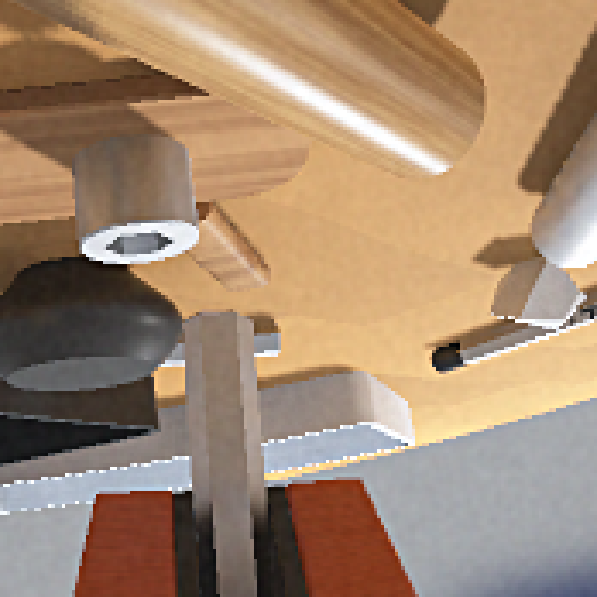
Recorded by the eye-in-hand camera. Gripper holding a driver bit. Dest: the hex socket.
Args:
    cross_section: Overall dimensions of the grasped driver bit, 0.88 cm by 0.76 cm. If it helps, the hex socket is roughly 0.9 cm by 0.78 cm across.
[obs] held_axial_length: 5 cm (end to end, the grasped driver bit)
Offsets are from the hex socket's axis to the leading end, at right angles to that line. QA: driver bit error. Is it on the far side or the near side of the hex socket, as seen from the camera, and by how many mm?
Far side, 2 mm

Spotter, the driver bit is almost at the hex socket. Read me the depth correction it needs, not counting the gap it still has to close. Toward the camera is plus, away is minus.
+2 mm

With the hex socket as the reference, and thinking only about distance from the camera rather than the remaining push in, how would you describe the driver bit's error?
Further from the camera than the target

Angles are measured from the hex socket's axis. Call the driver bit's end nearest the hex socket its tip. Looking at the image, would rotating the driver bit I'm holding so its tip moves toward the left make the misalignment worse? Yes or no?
No

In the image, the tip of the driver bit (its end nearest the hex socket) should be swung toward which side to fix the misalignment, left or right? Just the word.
left

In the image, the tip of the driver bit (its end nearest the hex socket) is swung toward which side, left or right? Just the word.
right

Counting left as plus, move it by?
8 mm
